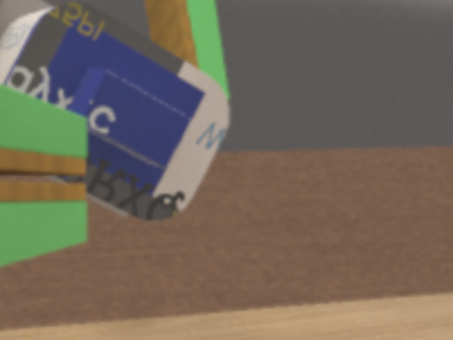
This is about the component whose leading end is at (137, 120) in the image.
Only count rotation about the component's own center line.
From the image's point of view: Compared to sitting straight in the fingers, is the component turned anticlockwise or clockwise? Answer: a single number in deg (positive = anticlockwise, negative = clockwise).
-29

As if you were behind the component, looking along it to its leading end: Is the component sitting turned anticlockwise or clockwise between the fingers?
anticlockwise

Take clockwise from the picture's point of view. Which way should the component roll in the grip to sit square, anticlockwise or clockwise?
anticlockwise

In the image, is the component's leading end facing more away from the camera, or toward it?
toward
